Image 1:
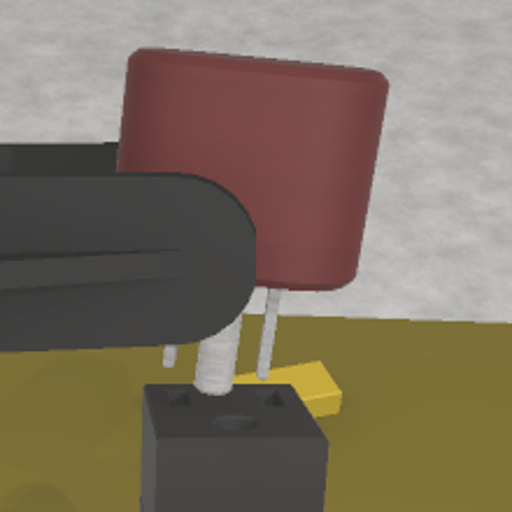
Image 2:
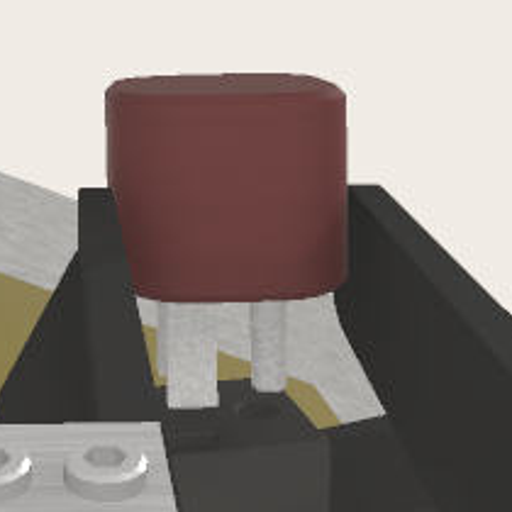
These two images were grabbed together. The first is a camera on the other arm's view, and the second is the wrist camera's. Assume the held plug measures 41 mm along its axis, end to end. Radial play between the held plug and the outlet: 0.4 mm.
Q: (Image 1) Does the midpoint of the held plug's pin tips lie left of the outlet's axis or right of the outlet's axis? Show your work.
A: Tip at [213, 378], outlet at [229, 409]
Gap along the axis ≈ 4.4 mm
Pushed straight in, it lands at [212, 410]
Its miss has a component of 17.2 px left
Scale that way ≈ 7.48 px/mm
Offset = 17.2 / 7.48 = 2.3 mm
Answer: Left
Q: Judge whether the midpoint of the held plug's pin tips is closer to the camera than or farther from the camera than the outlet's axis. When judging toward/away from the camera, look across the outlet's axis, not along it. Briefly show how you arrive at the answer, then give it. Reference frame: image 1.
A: Image 1: tip at [213, 378], outlet at [229, 409]
Image 2: tip at [225, 389], outlet at [215, 413]
Let g be the gap along the axis, d the offset away from image 1's camera, and s the offset to the right in image 1
s ≈ -2.3 mm
In image 1 it looks 4.0 mm out along the axis: 0.95 g + 0.3 d = 4.0
In image 2 it looks 1.2 mm across the axis (right is positive): -0.99 d - 0.16 s = 1.2
Solving: g = 4.5 mm, d = -0.8 mm
Answer: Closer
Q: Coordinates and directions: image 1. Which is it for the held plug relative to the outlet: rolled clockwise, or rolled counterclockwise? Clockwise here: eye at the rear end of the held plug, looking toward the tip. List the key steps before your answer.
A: Across its tip, its midline runs from [161, 371] to [267, 385]
Matched to the outlet, that would run from [161, 374] to [266, 383]
So it's rolled about 9° clockwise
Answer: Clockwise
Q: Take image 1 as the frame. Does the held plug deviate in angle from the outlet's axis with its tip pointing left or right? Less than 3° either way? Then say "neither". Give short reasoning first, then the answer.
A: Tip at [213, 378]
30 mm back along its center line: [245, 150]
If it were straight, that would be at [224, 149]
The difference has a component of 21.6 px right
At about 8.04 px/mm, that's 21.6 / 8.04 = 2.7 mm
Its rear end leans asin(2.7 / 30) = 5° that way, so its tip points left
Answer: Left
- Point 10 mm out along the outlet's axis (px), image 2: [216, 343]
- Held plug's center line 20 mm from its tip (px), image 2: [222, 241]
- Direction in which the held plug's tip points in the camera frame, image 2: [0.03, 1.00, 0.09]
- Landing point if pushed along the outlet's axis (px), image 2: [224, 420]
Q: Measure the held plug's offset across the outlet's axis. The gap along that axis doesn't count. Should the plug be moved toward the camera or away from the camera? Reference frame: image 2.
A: away from the camera
